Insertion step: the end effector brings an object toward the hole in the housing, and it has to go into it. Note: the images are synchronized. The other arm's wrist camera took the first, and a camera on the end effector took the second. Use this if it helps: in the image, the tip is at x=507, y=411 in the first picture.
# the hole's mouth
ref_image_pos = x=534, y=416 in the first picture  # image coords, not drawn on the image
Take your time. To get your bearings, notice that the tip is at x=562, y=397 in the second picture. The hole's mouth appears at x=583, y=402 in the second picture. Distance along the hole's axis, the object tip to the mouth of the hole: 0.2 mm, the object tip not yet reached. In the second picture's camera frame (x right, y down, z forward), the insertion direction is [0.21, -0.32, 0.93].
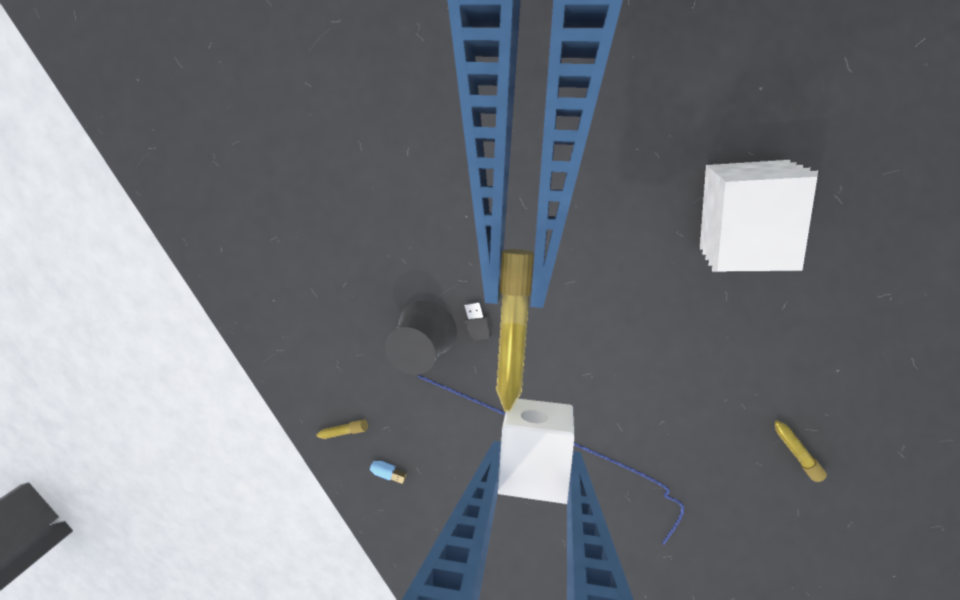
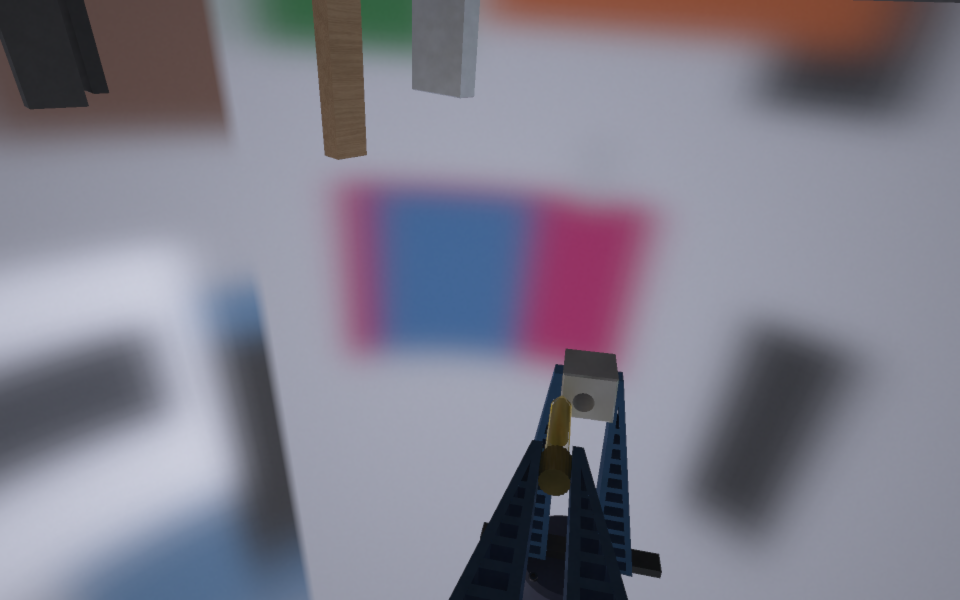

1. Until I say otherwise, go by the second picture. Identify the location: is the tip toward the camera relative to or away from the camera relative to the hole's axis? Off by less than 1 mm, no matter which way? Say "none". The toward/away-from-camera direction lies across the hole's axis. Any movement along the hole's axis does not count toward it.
toward
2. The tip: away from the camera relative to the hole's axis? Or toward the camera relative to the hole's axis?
toward
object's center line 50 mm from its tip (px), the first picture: x=517, y=268
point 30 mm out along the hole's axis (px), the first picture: x=541, y=333
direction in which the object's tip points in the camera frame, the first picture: [-0.05, 0.97, 0.26]
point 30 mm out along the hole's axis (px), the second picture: x=582, y=444
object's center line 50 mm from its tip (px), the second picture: x=555, y=471
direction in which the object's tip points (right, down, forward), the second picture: [0.20, -0.31, 0.93]
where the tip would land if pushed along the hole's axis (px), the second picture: x=562, y=397
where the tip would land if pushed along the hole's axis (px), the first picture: x=507, y=411
